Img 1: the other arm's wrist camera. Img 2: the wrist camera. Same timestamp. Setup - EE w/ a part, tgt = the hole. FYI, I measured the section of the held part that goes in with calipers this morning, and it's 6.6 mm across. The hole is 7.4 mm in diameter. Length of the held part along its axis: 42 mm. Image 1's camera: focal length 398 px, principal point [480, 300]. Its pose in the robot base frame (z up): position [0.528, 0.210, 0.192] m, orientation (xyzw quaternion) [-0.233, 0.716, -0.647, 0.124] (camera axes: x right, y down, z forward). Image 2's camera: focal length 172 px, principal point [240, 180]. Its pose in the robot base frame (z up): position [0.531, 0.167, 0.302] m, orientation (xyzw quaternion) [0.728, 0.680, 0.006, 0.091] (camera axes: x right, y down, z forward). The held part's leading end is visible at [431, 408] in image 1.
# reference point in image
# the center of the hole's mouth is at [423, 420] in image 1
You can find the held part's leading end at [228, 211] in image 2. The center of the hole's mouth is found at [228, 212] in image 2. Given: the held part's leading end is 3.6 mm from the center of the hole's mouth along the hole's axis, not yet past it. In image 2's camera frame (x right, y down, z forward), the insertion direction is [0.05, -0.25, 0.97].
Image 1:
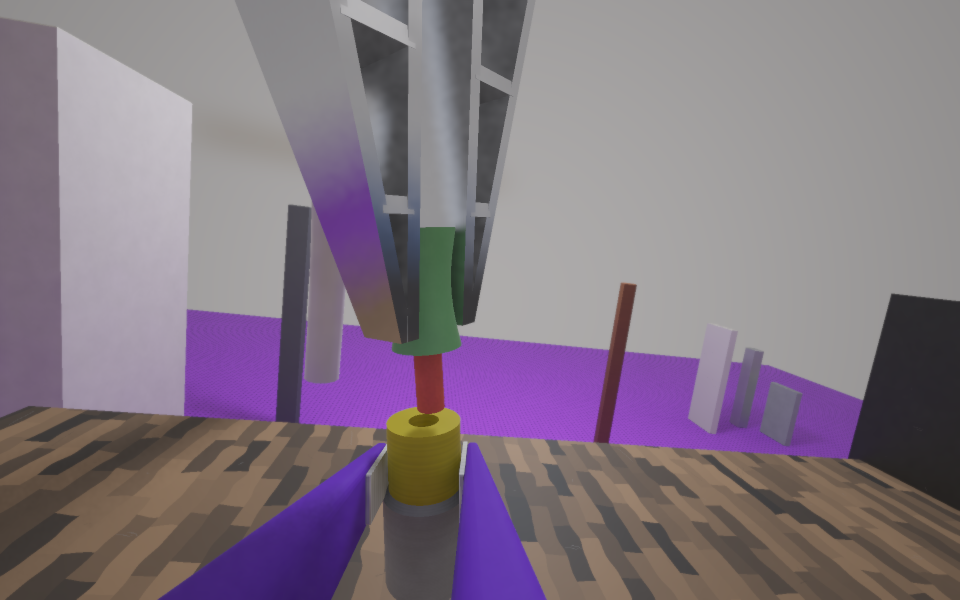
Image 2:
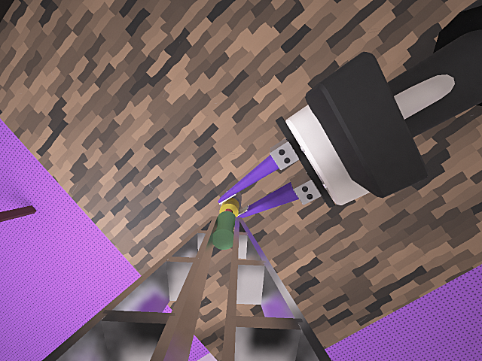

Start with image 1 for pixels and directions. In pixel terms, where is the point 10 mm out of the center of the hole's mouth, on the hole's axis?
[422, 380]
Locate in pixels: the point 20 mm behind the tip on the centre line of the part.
[425, 326]
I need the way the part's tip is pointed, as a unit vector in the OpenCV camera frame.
[0.04, 0.99, 0.14]
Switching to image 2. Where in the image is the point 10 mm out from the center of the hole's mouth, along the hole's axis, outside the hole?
[227, 217]
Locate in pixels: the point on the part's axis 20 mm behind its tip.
[226, 222]
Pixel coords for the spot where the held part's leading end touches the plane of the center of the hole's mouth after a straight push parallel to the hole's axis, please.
[228, 210]
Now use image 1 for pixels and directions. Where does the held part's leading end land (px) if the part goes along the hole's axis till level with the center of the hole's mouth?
[431, 422]
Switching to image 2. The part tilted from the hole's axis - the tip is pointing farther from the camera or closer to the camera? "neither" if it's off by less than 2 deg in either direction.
neither
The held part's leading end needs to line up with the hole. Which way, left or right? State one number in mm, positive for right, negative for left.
0.7
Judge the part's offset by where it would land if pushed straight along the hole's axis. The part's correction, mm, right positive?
0.7 mm
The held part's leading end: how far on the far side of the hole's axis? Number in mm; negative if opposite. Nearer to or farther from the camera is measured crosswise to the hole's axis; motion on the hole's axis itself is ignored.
-2.3
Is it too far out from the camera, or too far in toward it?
Too far in toward the camera, 2.3 mm.
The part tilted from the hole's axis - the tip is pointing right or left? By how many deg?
2 deg left
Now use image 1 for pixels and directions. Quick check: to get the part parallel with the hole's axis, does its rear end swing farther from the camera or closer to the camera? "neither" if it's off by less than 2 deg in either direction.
neither
